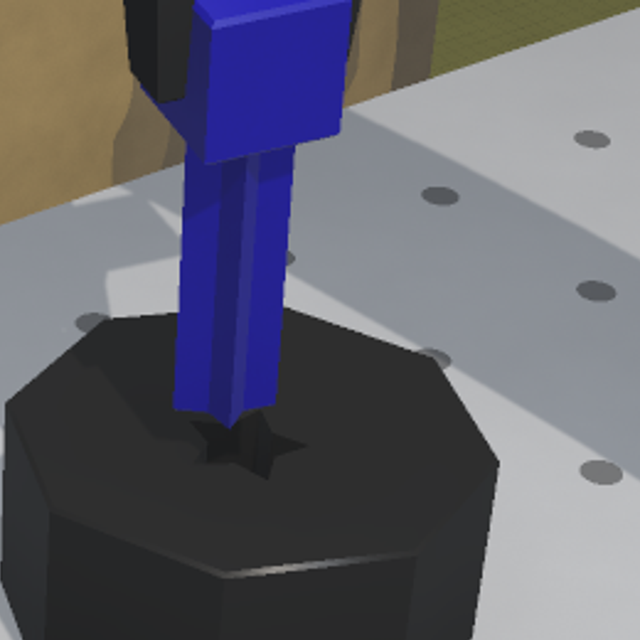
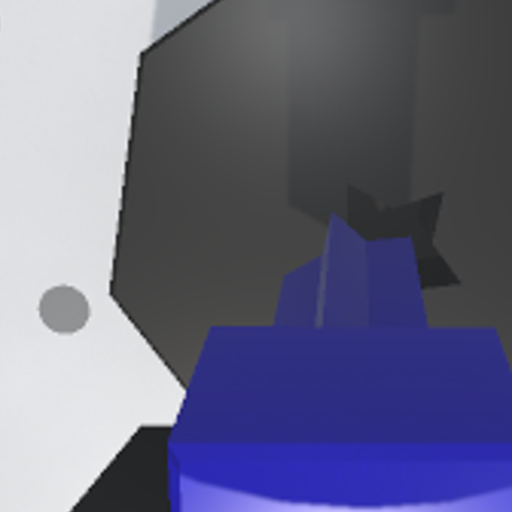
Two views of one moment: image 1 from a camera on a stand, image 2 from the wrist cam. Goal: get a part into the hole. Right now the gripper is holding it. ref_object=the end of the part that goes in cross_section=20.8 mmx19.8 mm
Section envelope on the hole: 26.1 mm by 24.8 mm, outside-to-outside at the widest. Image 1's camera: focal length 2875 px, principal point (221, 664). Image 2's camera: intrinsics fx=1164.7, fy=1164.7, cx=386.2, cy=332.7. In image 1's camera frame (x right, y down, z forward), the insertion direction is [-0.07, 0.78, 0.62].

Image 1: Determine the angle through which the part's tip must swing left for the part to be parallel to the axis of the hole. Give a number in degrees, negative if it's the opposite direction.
1

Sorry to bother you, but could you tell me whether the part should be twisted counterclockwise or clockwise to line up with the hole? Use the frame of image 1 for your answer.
Counterclockwise

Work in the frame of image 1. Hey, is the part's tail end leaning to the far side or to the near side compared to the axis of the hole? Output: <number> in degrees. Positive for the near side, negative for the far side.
5

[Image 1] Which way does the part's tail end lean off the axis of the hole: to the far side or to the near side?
Near side

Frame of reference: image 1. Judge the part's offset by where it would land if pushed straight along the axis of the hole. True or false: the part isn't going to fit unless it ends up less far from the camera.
False
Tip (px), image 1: (221, 400)
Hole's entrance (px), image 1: (244, 443)
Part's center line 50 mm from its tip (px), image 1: (234, 193)
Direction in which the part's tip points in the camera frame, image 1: [-0.05, 0.73, 0.68]
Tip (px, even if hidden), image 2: (353, 274)
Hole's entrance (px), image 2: (388, 253)
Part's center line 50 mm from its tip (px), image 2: (353, 391)
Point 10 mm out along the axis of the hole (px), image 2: (393, 265)
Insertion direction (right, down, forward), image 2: [-0.08, -0.26, 0.96]
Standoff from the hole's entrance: 12.6 mm
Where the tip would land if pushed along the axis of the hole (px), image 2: (349, 258)
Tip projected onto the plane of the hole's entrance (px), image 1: (217, 452)

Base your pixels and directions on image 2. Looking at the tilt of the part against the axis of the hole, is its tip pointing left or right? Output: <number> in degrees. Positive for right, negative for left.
3

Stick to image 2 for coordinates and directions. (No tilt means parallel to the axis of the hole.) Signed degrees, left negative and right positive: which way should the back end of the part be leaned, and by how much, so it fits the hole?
+3°

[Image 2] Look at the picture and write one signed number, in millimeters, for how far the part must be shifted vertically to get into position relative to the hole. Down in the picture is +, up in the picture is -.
-0.8 mm

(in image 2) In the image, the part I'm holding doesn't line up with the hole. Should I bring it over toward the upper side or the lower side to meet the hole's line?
upper
